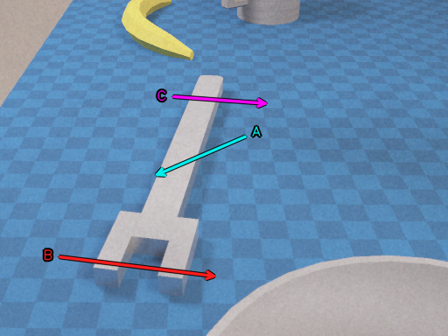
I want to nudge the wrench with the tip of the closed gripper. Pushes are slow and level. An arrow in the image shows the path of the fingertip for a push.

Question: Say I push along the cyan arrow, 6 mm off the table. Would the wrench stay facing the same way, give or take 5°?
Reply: Yes.

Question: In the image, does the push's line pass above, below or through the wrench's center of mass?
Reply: Through it

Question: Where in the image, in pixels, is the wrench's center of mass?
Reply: (181, 163)

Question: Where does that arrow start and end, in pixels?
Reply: From (245, 136) to (157, 174)
